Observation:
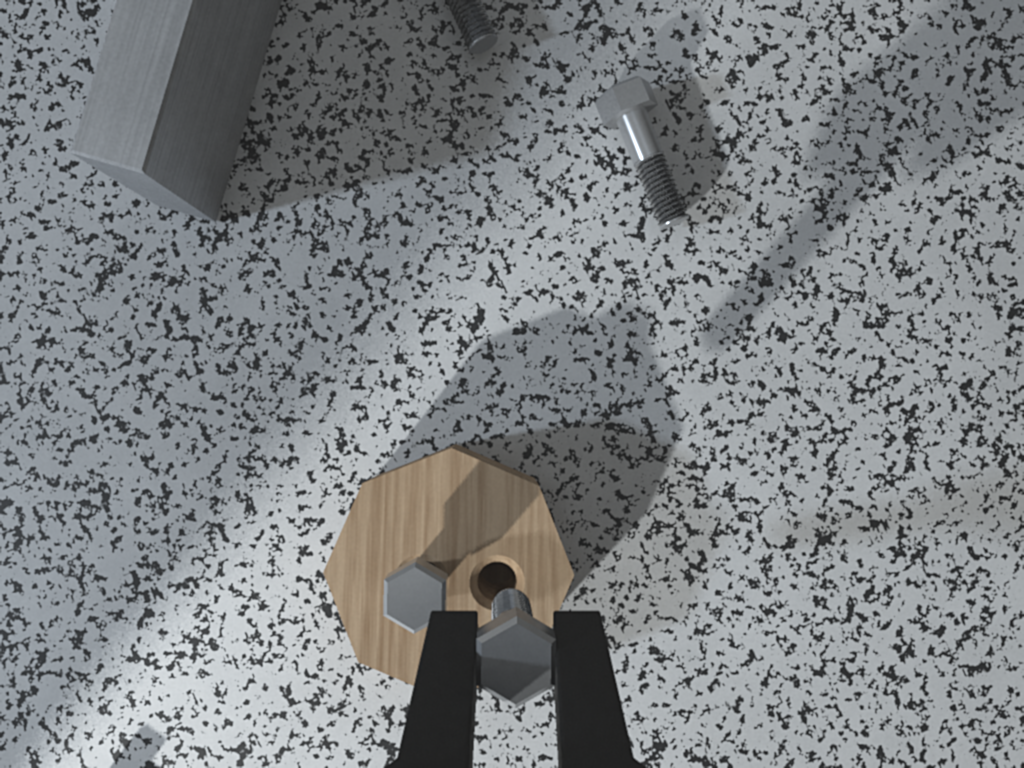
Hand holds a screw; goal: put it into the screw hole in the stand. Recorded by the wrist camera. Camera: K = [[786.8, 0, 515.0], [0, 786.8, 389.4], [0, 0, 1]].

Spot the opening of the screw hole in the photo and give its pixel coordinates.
(497, 582)
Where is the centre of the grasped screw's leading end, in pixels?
(511, 607)
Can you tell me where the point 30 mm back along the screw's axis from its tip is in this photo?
(515, 653)
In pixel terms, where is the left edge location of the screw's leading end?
(492, 607)
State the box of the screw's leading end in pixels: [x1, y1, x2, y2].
[492, 588, 530, 626]
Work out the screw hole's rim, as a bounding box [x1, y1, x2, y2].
[477, 563, 516, 602]
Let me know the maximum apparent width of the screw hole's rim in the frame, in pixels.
40 px
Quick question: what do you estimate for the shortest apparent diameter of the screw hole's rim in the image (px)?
40 px
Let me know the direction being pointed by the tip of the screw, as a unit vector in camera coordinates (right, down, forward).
[-0.03, 0.03, 1.00]
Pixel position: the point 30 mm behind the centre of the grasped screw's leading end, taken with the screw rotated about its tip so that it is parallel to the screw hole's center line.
(515, 653)
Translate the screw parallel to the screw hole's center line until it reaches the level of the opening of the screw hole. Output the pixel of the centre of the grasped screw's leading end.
(509, 589)
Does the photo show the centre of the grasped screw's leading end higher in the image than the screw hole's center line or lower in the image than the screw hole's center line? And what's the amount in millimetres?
Lower, 1.5 mm
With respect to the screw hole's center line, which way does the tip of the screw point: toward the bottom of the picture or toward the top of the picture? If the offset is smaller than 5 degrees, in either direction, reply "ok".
ok
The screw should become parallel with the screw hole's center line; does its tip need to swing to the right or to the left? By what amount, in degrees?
0 degrees
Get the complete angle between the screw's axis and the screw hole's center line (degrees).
0 degrees
